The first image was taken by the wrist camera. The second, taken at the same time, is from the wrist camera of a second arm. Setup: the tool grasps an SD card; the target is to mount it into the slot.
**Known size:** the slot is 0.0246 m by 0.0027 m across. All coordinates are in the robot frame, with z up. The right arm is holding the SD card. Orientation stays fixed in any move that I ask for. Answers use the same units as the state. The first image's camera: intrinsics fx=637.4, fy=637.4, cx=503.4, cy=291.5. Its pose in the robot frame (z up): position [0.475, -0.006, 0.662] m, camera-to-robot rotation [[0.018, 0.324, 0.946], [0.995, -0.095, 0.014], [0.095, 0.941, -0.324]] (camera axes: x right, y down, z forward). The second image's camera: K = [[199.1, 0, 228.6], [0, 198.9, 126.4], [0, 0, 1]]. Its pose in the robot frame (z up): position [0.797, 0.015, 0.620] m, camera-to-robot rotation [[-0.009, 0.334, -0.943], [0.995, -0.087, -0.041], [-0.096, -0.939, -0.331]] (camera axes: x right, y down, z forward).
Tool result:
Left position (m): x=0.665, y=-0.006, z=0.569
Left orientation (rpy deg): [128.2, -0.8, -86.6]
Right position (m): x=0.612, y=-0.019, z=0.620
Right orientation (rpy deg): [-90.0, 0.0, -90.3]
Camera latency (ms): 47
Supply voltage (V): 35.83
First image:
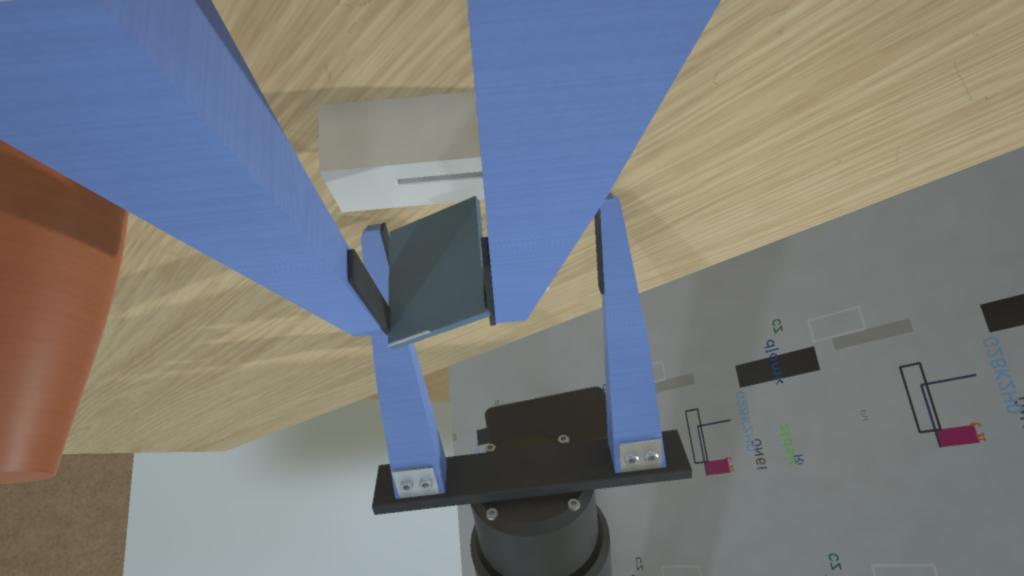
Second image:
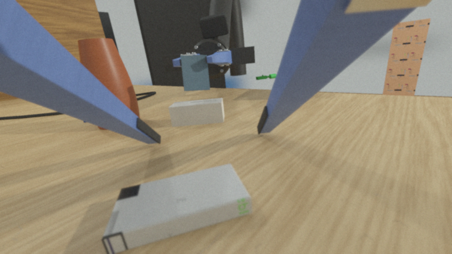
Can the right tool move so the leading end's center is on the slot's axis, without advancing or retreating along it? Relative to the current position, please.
x=0.001, y=0.004, z=0.000

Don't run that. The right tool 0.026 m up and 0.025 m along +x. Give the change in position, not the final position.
x=0.025, y=0.000, z=0.026
